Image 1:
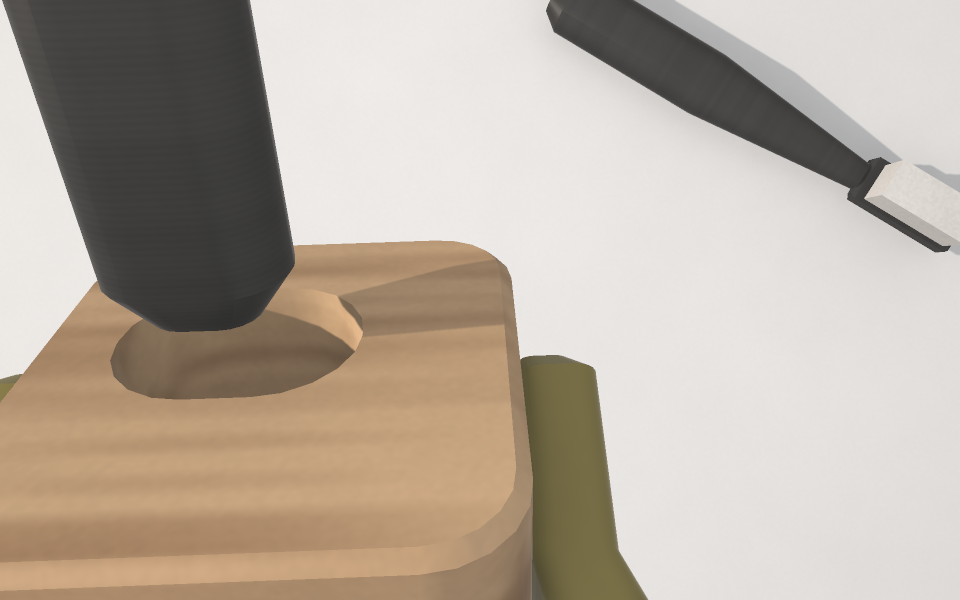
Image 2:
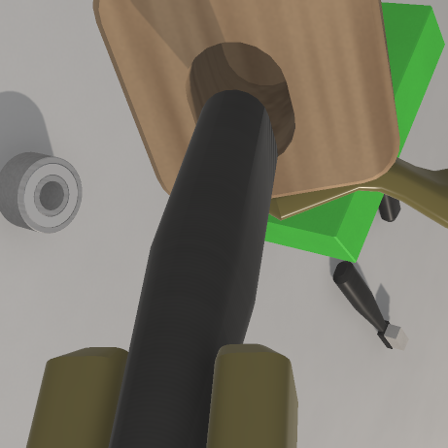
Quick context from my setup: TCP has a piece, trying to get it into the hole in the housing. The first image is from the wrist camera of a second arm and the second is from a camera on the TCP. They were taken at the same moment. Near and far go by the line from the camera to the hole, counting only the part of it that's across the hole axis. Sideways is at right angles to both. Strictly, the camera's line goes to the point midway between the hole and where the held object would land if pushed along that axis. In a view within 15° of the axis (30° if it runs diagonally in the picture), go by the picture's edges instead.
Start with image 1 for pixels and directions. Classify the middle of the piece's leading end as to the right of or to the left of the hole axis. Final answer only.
left
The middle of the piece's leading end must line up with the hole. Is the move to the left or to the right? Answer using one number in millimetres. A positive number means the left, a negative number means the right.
-1.8
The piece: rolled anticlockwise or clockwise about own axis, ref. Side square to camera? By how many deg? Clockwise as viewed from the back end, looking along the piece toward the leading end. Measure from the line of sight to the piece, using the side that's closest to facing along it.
22° clockwise
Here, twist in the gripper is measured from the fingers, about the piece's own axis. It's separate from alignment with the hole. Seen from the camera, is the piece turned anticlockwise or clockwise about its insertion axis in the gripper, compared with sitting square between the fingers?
Anticlockwise
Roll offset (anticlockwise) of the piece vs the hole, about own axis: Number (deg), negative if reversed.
0
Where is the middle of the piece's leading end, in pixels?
(210, 310)
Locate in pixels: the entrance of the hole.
(240, 338)
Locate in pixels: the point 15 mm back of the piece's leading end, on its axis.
(166, 138)
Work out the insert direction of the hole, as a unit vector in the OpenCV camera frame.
[0.02, 0.84, 0.54]
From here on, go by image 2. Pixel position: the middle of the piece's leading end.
(242, 126)
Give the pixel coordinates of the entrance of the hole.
(241, 107)
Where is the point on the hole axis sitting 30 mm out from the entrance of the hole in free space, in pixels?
(216, 202)
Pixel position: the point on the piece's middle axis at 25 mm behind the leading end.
(222, 206)
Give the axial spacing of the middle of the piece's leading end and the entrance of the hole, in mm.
3.0
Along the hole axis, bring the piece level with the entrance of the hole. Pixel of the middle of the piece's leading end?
(244, 118)
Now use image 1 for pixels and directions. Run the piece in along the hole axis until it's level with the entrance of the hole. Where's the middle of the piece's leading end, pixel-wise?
(217, 339)
